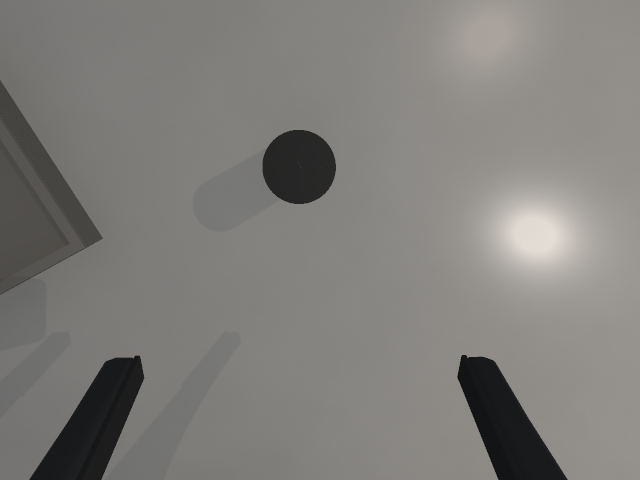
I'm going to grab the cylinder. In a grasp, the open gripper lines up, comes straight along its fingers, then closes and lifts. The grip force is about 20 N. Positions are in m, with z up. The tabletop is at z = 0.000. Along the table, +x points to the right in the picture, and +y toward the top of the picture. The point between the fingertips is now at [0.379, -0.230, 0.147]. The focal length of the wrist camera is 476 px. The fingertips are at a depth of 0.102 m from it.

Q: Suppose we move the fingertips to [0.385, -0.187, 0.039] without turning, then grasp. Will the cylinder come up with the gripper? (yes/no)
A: yes

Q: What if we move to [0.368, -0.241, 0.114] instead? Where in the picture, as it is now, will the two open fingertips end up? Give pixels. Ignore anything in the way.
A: [144, 350] and [382, 350]
